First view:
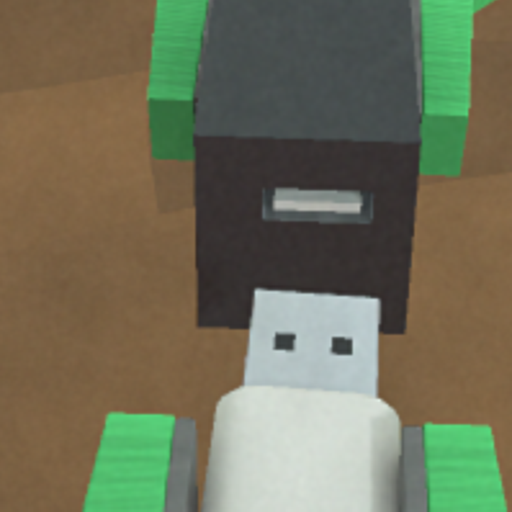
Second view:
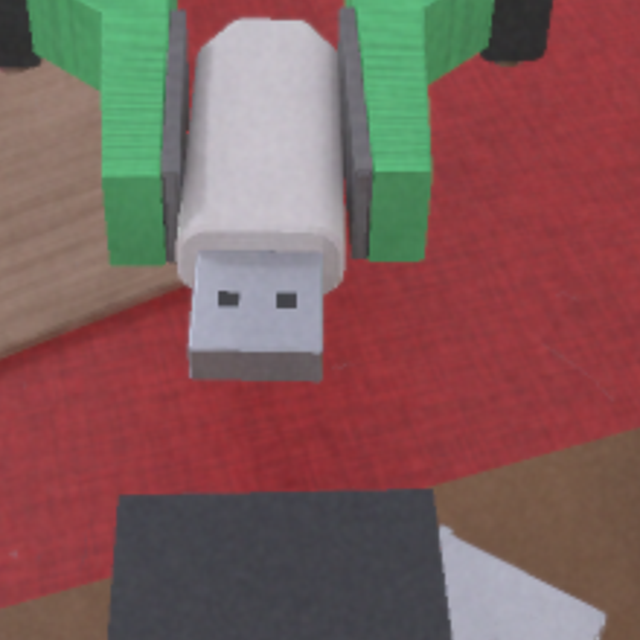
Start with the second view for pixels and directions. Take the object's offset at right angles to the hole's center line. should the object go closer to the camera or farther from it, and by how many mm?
farther from the camera, 4.1 mm
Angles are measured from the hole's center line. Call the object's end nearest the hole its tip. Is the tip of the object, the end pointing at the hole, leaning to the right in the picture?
No
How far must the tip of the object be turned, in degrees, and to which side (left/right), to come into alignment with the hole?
3 degrees, right
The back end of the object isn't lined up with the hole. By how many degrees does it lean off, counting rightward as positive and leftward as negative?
+3°
